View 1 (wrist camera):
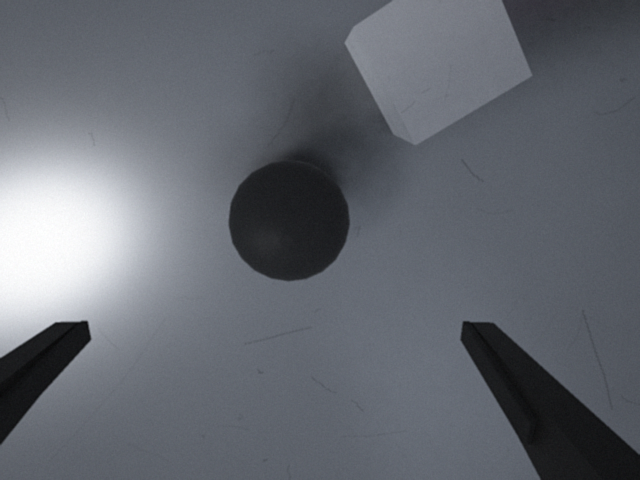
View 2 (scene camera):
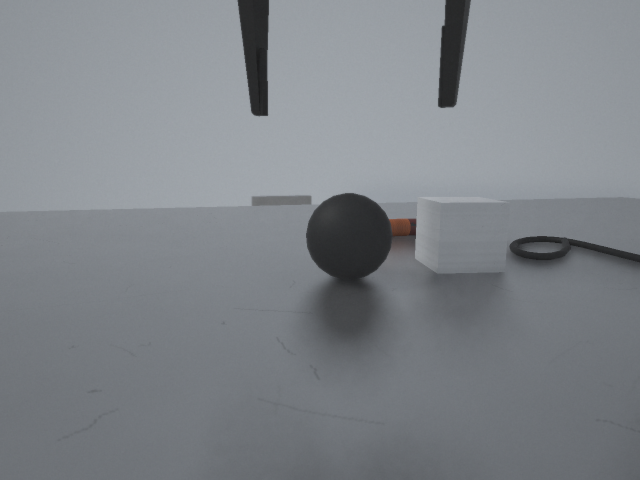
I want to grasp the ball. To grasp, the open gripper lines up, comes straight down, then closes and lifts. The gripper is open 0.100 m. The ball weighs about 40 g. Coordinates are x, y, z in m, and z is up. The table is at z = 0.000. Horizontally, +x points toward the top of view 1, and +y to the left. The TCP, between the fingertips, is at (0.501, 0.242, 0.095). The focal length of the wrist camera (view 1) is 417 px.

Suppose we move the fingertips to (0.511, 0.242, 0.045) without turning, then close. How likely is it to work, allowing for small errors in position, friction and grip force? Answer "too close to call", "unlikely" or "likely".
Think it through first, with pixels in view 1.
Open fingertips: (154, 233) and (421, 234)
Their height above the table: 0.045 m
Way in: clear.
The fingers overlap it by 0.005 m from their tips.
They meet a corner or a slope.
That's too steep for friction to hold.
Answer: unlikely

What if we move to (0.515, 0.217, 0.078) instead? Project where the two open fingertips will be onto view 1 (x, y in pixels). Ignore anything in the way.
(197, 254) and (532, 256)

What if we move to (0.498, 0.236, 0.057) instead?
(161, 280) and (442, 281)

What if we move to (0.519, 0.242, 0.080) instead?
(104, 248) and (451, 249)

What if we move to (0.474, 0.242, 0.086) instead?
(119, 389) and (442, 389)

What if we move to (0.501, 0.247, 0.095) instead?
(72, 329) and (442, 330)

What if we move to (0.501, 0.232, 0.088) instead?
(137, 317) and (487, 317)
